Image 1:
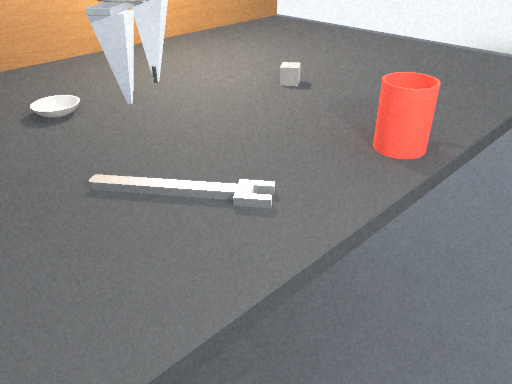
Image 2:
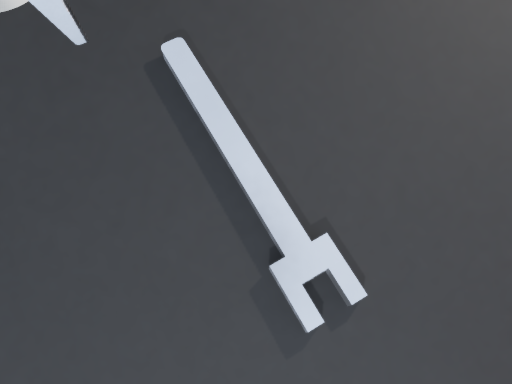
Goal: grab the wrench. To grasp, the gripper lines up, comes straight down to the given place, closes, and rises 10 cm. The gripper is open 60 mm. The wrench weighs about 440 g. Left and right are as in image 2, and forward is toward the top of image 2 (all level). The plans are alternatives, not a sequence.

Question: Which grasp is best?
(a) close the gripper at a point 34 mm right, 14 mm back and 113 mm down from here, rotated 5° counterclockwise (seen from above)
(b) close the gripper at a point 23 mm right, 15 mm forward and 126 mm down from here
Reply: (b)

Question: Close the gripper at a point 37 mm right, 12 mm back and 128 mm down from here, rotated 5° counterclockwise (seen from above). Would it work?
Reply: Yes.

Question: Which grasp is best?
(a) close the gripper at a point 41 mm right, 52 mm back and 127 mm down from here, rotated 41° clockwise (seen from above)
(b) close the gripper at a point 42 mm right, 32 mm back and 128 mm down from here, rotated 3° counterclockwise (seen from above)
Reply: (b)

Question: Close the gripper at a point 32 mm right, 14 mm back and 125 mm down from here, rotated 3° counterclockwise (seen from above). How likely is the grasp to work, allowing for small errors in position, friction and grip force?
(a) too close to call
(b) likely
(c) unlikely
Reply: b

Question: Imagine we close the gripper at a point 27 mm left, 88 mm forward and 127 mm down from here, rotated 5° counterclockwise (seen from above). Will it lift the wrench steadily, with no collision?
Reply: No

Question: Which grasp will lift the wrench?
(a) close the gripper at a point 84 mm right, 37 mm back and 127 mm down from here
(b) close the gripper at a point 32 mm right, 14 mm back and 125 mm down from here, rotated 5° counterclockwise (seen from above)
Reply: (b)

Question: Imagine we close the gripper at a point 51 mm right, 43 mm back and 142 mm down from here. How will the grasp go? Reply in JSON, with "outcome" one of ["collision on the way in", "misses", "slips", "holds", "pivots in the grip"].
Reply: {"outcome": "collision on the way in"}

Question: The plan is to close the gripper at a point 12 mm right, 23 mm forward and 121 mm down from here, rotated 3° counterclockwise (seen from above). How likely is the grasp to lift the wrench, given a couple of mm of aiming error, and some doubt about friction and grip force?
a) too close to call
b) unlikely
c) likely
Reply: a
